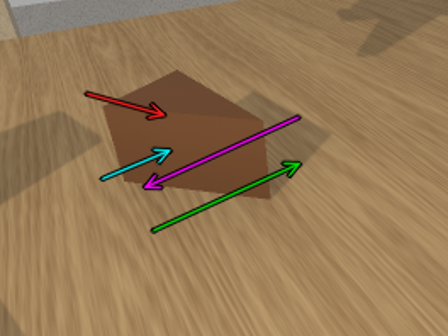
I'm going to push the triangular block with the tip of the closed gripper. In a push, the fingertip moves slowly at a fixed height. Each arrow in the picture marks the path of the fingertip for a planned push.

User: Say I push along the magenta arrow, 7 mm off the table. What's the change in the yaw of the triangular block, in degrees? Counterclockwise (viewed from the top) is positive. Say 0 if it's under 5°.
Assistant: -41
